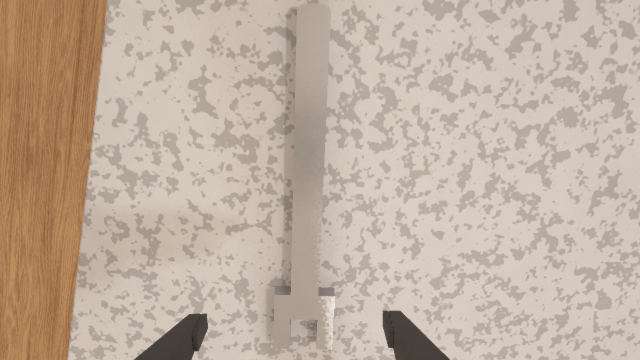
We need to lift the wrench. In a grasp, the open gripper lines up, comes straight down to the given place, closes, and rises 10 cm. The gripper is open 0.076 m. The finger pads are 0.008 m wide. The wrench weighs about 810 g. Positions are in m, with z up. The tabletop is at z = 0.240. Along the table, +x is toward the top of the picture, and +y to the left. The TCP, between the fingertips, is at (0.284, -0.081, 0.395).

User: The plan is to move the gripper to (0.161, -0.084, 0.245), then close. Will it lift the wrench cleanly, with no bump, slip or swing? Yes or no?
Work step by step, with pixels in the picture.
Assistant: Open fingertips: (267, 333) and (351, 332)
Their height above the table: 0.005 m
Way in: clear.
The fingers overlap it by 0.009 m from their tips.
Width at the pads: 0.051 m
Once gripped, the pads press on it head-on.
Weight: about 810 g
Center of mass: (307, 210), 0.117 m horizontally from the middle of where it's gripped
That's more twist than the pads can resist.
Answer: No
